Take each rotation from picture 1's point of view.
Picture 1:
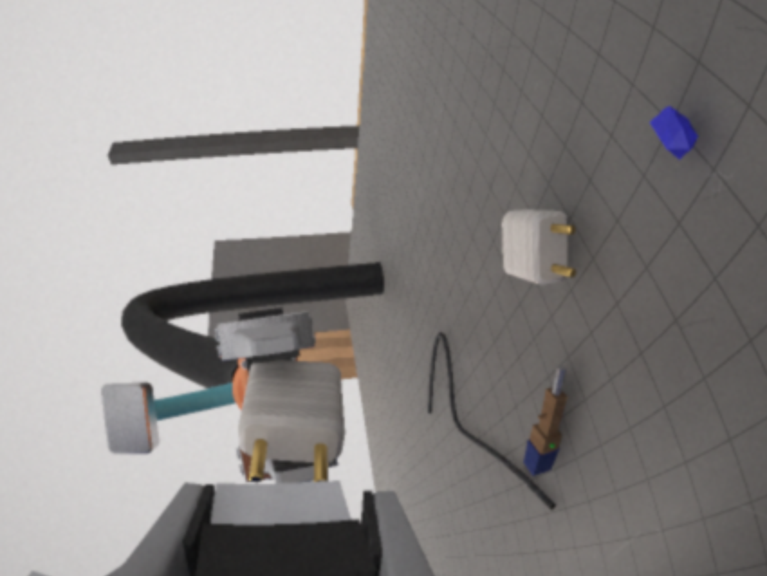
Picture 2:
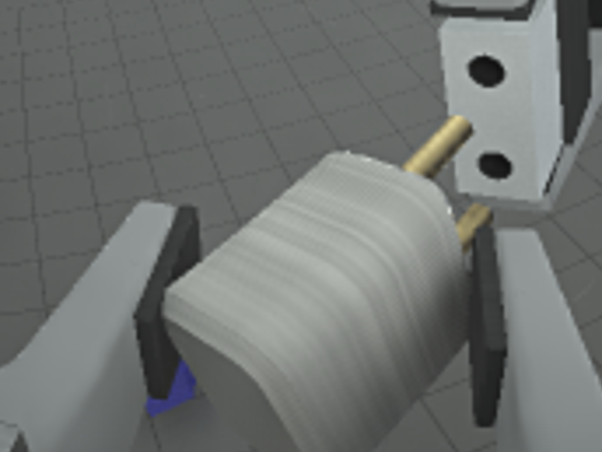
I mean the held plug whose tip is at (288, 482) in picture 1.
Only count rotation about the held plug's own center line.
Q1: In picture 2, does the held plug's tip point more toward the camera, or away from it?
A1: Away
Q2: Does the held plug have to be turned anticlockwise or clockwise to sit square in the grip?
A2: Anticlockwise
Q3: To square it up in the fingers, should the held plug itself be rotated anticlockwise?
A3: Yes
